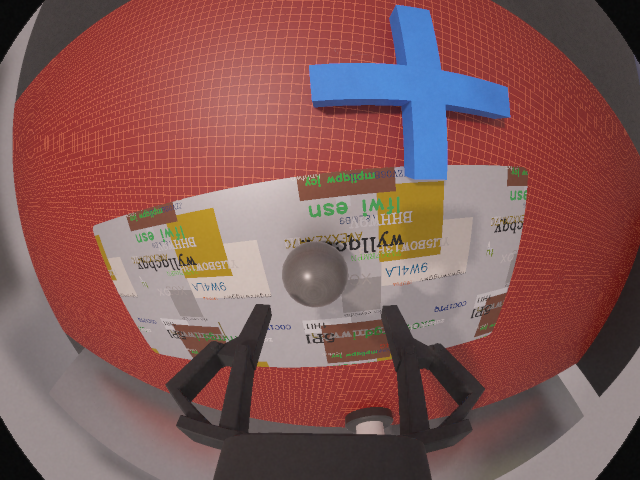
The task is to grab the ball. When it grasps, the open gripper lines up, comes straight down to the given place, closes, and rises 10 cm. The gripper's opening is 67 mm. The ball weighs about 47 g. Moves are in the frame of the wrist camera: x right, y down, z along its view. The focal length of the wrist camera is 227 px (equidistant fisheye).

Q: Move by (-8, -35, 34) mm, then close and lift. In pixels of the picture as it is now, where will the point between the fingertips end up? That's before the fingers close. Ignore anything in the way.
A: (313, 250)

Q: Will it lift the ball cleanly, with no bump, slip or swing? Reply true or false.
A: false

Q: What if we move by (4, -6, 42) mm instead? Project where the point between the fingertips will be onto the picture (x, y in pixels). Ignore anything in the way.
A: (329, 288)

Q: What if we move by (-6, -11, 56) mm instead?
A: (317, 278)

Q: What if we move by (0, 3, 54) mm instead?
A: (324, 295)

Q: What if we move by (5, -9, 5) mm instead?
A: (334, 296)
